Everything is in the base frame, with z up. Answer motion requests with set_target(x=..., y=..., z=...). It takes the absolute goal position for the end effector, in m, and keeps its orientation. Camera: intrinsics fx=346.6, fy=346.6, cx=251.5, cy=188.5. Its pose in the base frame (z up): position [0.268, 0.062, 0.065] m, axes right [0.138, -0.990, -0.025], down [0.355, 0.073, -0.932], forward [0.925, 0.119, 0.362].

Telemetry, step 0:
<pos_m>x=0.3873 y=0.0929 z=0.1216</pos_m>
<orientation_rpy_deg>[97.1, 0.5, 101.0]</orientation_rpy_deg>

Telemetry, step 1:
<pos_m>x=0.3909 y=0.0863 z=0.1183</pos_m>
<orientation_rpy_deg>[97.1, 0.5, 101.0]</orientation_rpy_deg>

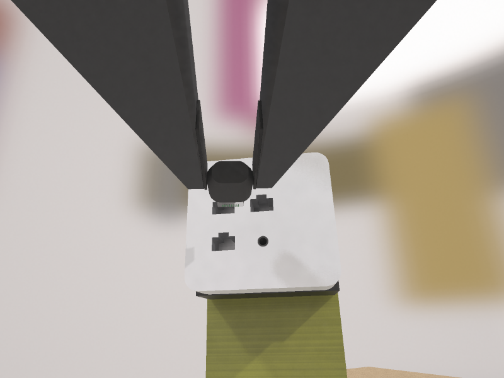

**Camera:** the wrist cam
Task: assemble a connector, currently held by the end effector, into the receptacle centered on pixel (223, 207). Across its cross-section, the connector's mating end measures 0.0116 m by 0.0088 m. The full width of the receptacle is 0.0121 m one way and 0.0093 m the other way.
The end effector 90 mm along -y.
set_target(x=0.3909, y=-0.0037, z=0.1183)
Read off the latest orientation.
[97.1, 0.5, 101.0]
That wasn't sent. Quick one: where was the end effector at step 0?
x=0.3873 y=0.0929 z=0.1216
